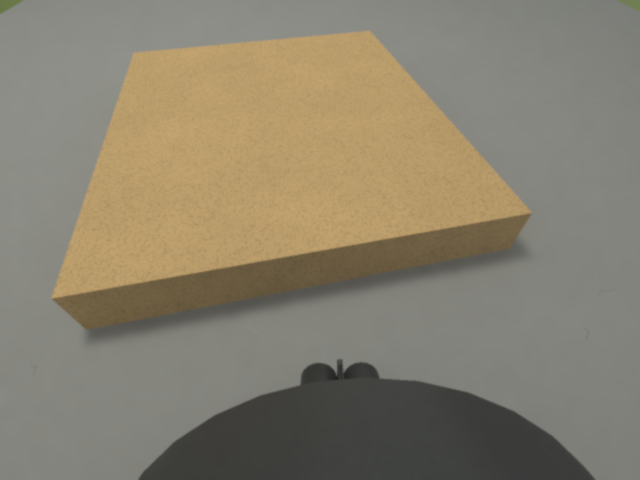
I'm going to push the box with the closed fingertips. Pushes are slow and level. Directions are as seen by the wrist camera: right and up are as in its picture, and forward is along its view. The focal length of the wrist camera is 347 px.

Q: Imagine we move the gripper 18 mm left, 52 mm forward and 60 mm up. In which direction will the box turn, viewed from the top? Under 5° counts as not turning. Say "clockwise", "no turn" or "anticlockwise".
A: no turn
